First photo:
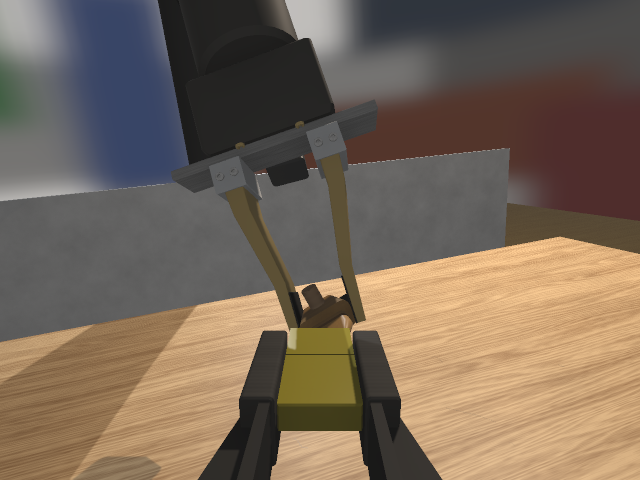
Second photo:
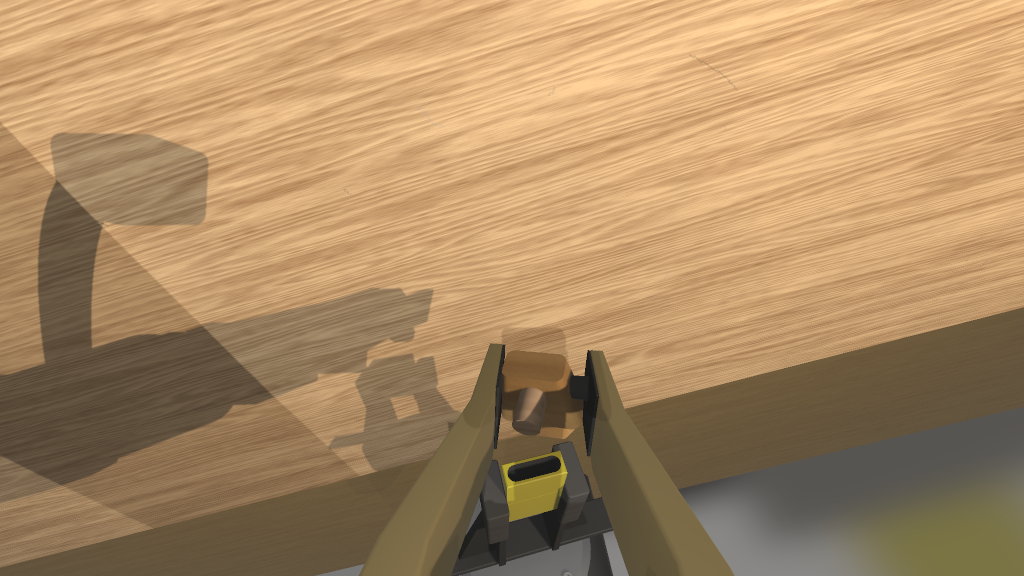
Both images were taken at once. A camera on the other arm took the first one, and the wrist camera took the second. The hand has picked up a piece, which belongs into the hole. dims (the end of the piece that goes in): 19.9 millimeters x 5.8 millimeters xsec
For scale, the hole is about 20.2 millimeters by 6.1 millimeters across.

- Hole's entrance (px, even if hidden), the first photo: [320, 337]
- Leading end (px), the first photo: [335, 338]
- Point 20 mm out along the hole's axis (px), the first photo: [320, 314]
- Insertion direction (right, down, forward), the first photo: [0.00, 0.22, -0.97]
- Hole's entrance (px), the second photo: [534, 468]
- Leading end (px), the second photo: [548, 431]
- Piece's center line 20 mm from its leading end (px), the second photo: [541, 401]
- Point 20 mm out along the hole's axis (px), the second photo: [537, 445]
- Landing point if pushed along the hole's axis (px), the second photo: [546, 445]
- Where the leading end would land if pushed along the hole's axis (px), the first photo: [337, 353]

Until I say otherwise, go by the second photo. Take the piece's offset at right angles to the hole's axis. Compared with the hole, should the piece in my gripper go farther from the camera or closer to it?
It should go closer to the camera.

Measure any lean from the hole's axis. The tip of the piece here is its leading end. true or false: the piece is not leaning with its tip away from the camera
true

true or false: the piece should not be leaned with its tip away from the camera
false

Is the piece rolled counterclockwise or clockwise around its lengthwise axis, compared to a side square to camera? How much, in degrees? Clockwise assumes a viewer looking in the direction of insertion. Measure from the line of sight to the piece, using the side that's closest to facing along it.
Clockwise, 22 deg

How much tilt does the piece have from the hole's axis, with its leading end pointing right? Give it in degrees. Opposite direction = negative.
12

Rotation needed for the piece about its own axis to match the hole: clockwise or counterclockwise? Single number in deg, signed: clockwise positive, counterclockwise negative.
-28

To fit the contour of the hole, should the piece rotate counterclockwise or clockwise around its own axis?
Counterclockwise

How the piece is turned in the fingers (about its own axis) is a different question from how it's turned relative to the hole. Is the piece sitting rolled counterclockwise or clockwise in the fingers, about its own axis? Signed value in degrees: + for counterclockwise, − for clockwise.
-10

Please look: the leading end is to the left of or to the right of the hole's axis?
Right

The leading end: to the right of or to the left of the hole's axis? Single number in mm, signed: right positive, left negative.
3

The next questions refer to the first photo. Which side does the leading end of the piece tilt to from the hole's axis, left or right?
Right

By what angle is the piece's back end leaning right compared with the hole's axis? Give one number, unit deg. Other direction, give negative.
-10
